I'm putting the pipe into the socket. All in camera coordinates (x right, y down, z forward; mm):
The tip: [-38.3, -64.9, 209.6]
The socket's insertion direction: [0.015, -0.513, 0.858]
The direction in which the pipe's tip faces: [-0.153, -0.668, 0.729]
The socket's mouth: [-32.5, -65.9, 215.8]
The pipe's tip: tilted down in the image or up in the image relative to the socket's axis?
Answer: up

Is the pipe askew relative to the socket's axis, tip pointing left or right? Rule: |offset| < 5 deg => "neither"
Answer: left

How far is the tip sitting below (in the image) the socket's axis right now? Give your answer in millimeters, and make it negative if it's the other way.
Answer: -2.3

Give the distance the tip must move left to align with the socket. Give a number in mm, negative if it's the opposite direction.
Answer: -5.6
